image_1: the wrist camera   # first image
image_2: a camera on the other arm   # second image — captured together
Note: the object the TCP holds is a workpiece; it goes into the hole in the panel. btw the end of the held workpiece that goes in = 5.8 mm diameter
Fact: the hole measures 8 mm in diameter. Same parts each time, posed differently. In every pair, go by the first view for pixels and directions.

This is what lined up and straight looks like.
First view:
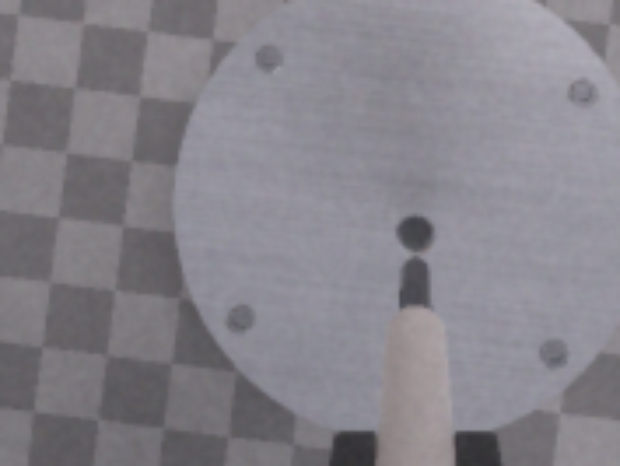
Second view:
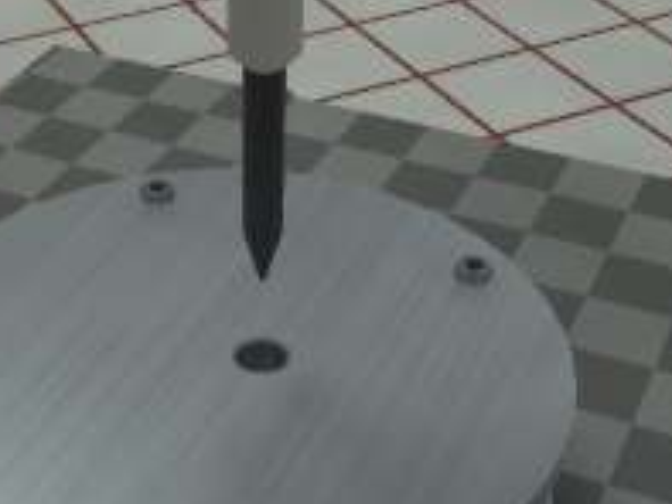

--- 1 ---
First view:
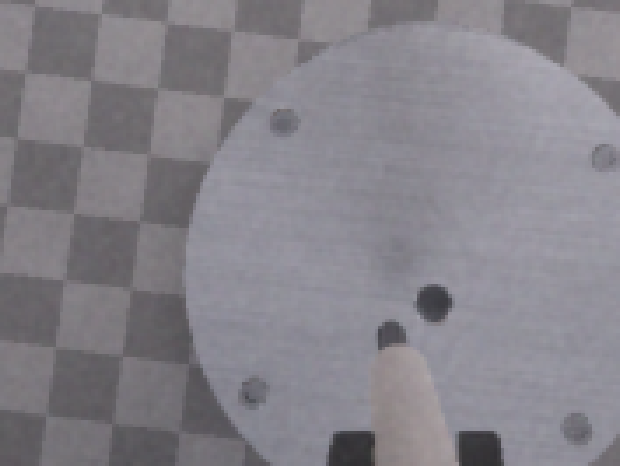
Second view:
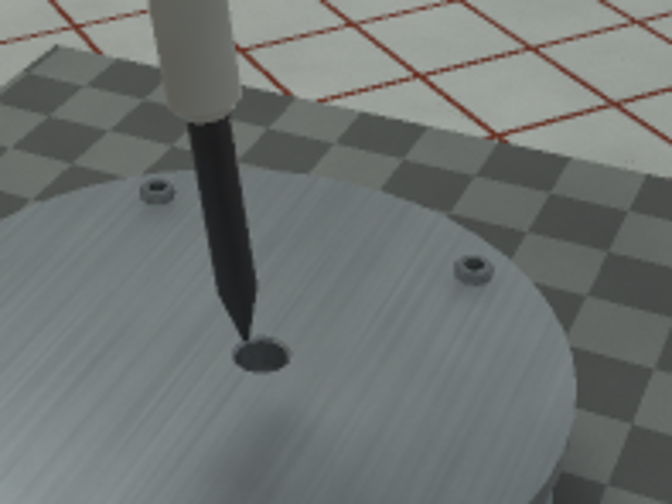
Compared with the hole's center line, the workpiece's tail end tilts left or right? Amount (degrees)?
Right, 4°

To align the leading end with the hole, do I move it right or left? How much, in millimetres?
Right, 9.4 mm
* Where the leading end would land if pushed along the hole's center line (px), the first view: (390, 307)
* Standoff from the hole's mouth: 9.8 mm
